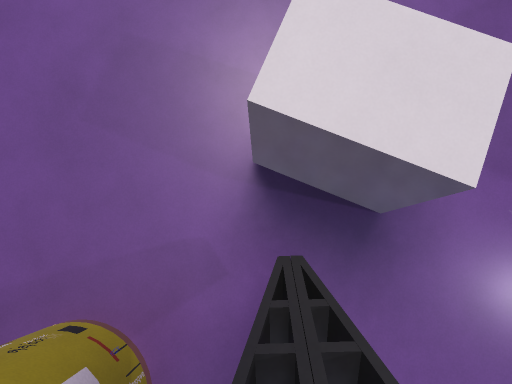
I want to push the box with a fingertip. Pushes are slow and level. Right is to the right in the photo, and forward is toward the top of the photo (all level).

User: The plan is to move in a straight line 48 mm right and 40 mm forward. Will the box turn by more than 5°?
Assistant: Yes
